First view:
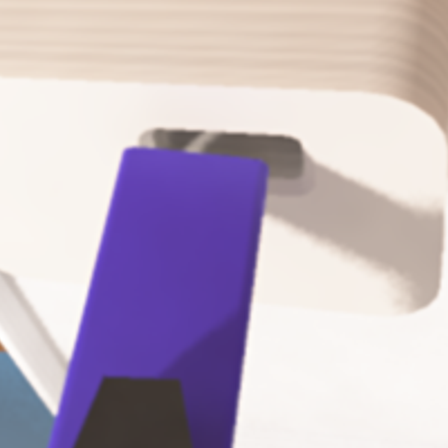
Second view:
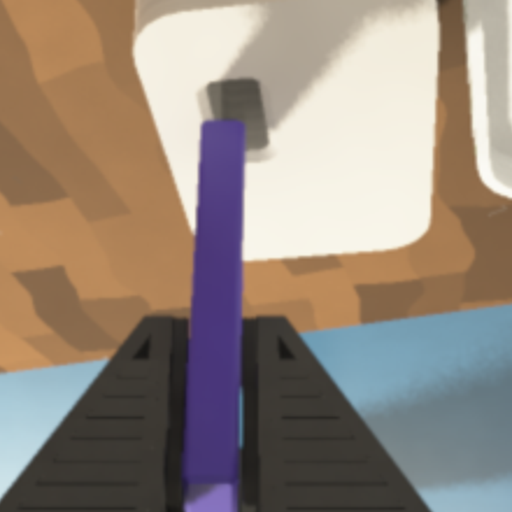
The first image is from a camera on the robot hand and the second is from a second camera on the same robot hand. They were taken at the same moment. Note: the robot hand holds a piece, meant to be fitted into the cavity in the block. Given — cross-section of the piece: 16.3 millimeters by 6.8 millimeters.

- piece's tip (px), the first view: (195, 167)
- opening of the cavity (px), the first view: (225, 162)
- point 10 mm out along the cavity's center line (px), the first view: (208, 232)
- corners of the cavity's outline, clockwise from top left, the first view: (146, 135), (299, 144), (304, 189), (158, 179)
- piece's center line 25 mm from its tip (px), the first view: (158, 362)
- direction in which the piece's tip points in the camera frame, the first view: [0.20, -0.75, 0.63]
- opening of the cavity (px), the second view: (239, 123)
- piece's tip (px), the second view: (223, 152)
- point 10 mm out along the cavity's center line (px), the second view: (239, 177)
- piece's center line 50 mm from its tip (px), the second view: (212, 449)
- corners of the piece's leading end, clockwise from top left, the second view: (205, 119), (240, 120), (240, 183), (207, 182)
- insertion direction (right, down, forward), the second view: [0.00, -0.90, 0.44]
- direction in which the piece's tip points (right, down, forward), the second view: [0.02, -0.87, 0.49]
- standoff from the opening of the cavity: 3.3 mm
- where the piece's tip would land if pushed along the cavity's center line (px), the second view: (223, 135)
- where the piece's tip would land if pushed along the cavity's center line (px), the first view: (201, 145)
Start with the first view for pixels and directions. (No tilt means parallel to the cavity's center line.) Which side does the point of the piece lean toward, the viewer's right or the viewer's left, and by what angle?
The viewer's left, 3°
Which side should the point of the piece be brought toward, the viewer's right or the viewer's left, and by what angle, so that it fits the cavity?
The viewer's right, 3°
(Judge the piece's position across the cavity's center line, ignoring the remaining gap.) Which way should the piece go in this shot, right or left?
It should go right.
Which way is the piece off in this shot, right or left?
It's off to the left.
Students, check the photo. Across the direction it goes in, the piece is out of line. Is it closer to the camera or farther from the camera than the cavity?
Closer
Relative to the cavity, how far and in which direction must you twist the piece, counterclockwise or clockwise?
Twist it 8° counterclockwise.
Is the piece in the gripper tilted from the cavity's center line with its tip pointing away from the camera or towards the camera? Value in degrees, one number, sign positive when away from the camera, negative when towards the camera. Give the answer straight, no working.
2
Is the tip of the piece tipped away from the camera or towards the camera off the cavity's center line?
away
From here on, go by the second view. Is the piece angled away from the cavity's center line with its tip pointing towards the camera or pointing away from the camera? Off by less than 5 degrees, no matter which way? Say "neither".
neither
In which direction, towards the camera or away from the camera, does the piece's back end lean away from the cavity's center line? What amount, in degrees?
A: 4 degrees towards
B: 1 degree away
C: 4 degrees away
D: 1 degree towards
A
